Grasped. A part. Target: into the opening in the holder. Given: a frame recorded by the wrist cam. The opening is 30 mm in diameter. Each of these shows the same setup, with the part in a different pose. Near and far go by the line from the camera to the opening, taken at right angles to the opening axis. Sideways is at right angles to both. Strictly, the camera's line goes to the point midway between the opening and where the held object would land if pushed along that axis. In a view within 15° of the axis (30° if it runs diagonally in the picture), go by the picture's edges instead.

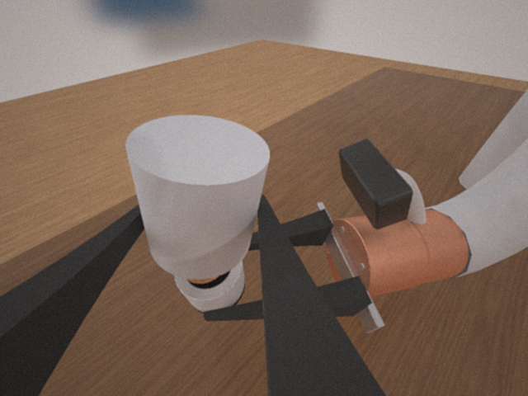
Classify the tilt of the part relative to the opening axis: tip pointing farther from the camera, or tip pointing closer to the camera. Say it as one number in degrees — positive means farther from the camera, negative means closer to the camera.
-2
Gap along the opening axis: 6.1 mm

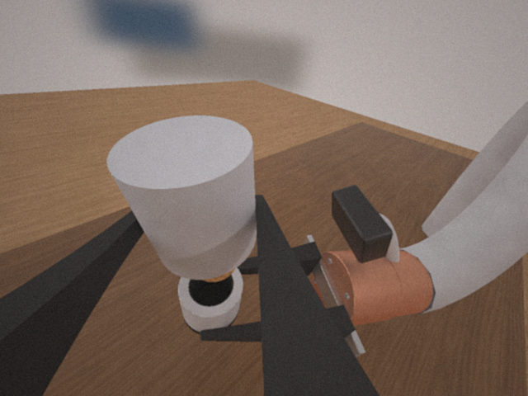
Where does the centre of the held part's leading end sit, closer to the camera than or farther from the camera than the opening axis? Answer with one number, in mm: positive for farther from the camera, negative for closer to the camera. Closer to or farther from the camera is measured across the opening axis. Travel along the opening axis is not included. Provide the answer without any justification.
3.0
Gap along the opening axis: 24.4 mm
